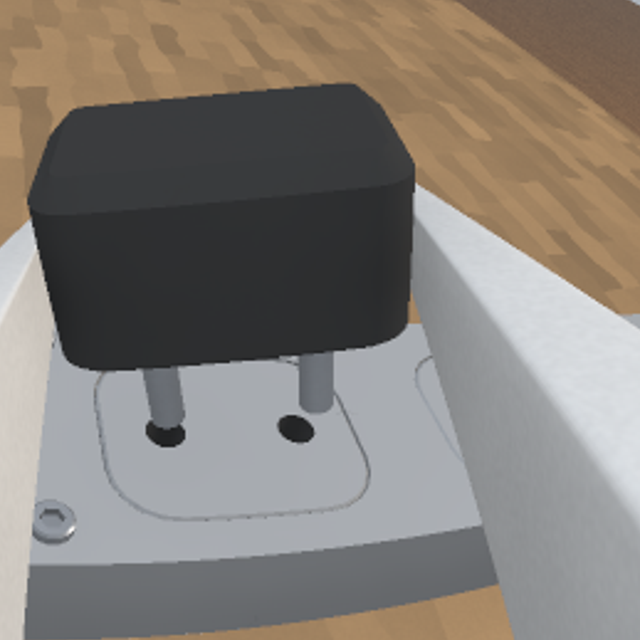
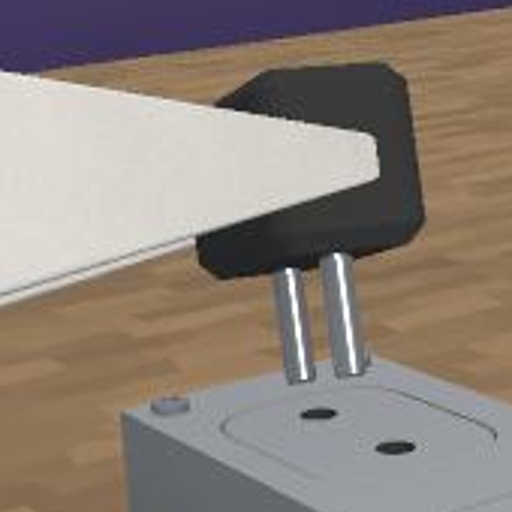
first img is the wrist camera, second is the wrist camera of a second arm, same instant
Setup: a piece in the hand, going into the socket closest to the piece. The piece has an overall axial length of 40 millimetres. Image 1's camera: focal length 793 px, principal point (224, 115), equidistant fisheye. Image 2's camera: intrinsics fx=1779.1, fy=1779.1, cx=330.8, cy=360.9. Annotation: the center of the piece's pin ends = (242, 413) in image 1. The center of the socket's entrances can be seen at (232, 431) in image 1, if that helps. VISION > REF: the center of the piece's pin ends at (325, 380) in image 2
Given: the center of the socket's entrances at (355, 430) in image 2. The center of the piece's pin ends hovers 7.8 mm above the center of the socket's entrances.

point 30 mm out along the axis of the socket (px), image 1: (292, 260)
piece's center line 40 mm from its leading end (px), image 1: (216, 128)
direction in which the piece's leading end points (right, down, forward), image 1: [0.08, 0.92, 0.40]
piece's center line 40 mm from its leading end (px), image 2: (286, 92)
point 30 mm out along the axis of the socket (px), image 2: (344, 219)
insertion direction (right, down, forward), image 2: [0.05, 0.96, 0.29]
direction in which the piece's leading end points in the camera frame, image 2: [0.13, 0.99, -0.01]
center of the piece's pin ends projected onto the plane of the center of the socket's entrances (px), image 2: (328, 433)
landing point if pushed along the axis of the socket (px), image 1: (228, 451)

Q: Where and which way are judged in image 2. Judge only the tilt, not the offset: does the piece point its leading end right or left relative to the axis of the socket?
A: right

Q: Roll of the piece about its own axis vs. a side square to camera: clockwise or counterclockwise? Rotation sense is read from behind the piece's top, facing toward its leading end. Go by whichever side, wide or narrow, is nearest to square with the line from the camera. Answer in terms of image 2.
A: counterclockwise

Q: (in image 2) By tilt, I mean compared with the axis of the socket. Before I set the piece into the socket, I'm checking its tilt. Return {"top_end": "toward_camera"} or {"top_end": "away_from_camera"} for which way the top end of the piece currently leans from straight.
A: {"top_end": "away_from_camera"}

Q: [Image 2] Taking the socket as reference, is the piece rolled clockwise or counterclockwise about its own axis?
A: clockwise

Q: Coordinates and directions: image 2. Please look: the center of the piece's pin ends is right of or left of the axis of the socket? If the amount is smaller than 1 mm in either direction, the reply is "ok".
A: left

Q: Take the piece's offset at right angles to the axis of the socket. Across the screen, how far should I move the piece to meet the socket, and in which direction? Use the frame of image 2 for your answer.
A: 4 mm to the right

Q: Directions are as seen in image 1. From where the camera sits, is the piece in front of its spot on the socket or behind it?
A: in front

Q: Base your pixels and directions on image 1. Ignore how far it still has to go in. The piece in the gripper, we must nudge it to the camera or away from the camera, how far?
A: Away from the camera, 4 mm.

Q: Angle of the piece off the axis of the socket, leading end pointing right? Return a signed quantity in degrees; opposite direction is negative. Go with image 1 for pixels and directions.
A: 18
